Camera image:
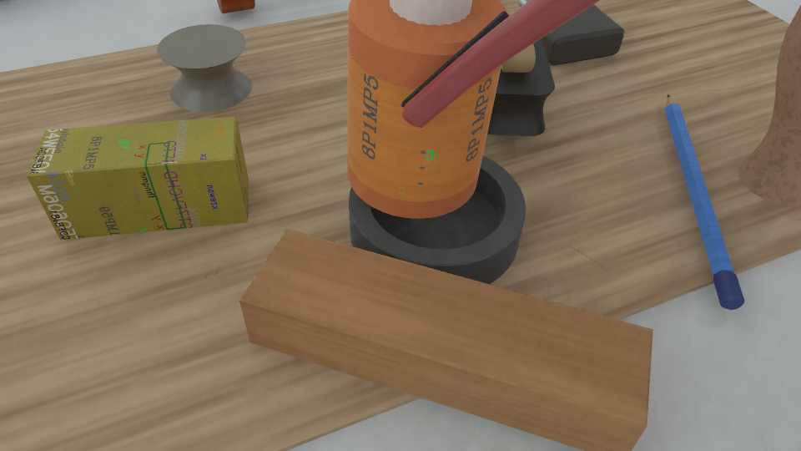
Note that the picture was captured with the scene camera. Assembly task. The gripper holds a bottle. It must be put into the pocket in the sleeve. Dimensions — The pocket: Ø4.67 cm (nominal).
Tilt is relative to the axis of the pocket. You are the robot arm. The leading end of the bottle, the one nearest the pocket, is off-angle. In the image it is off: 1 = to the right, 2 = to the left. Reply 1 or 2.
2
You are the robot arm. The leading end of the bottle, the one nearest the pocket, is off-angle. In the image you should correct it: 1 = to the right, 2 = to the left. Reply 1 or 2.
1
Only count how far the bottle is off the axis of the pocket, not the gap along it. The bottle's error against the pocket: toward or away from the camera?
Away
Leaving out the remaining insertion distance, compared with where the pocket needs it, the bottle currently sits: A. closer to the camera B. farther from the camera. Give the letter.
B
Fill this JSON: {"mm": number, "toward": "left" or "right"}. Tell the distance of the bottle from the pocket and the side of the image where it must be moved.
{"mm": 9.1, "toward": "right"}
